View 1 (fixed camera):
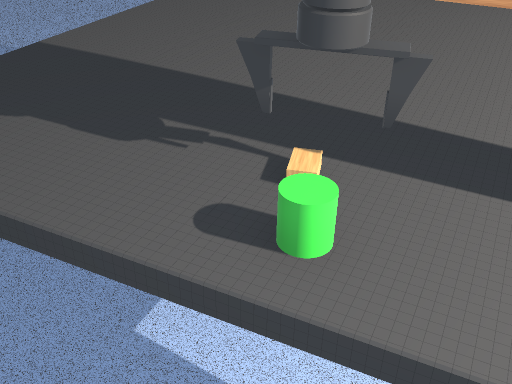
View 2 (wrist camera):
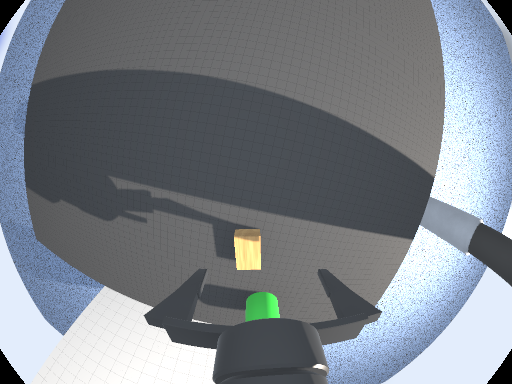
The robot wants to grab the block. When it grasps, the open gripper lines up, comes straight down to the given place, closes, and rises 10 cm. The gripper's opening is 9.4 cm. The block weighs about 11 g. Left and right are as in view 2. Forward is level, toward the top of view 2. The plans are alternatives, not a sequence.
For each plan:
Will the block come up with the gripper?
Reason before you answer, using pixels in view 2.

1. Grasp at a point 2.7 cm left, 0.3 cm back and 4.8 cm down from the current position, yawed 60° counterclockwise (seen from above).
Open fingertips: [217, 275] and [259, 211]
Their height above the table: 0.7 cm
Way in: clear.
The fingers overlap it by 0.9 cm from their tips.
They meet a corner or a slope.
That's too steep for friction to hold.
Answer: No.

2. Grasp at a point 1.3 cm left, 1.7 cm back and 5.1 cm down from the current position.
Open fingertips: [207, 254] and [291, 256]
Their height above the table: 0.4 cm
Way in: clear.
The fingers overlap it by 1.3 cm from their tips.
Width at the pads: 2.5 cm
Once gripped, the pads press on it head-on.
Weight: about 11 g
Center of mass: [248, 249], 1.2 cm horizontally from the middle of where it's gripped
The pads can hold that.
Answer: Yes.
